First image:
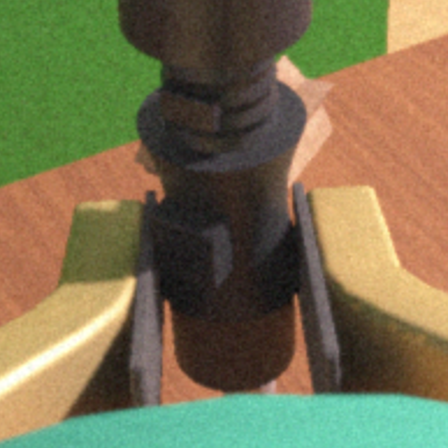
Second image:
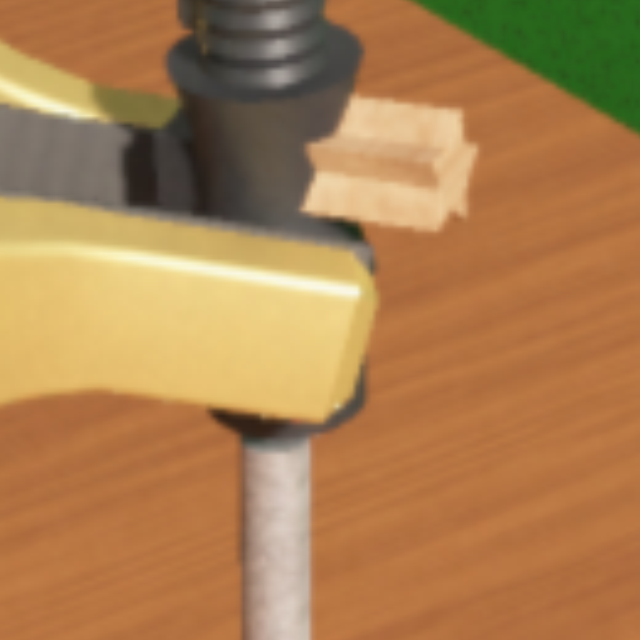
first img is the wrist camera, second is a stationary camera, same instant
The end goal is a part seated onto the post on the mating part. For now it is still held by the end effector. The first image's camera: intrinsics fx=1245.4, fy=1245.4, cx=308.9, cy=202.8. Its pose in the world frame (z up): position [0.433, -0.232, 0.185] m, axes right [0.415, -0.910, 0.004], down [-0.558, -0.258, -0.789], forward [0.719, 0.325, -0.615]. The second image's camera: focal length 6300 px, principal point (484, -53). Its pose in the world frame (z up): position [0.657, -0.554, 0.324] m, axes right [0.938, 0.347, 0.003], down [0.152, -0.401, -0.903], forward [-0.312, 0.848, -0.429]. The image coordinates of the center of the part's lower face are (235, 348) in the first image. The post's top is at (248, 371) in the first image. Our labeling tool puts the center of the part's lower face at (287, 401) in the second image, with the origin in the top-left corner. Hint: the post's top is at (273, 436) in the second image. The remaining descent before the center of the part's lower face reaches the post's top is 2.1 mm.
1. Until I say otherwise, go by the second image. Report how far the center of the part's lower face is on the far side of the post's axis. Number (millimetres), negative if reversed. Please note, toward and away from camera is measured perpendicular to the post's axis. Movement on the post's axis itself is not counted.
1.3
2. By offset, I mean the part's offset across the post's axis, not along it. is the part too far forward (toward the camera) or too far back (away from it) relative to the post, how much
too far back, 1.3 mm
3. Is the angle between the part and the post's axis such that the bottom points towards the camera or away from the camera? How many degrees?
0°
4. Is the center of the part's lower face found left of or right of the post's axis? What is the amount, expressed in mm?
Right, 1.0 mm
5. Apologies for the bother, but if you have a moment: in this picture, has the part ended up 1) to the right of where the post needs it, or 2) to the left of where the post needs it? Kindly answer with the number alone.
1
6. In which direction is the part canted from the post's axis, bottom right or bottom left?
Right
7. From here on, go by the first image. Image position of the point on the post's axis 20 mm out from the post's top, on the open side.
(241, 207)
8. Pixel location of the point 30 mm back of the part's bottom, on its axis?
(220, 92)
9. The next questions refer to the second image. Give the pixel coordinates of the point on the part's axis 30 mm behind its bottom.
(261, 25)
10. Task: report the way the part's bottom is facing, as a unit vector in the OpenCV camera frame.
[0.05, 0.90, 0.43]
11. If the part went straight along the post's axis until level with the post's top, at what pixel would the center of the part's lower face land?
(287, 427)
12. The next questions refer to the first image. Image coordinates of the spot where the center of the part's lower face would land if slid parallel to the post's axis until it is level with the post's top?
(235, 363)
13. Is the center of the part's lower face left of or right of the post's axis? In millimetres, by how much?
Left, 1.1 mm
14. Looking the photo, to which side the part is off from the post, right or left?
Left
